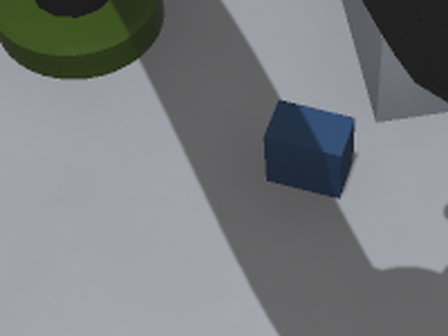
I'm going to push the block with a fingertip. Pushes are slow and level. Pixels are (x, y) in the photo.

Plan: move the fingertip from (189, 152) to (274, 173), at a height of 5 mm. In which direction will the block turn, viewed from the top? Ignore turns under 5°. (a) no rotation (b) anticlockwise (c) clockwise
b

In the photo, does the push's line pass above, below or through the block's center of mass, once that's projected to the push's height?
Below it
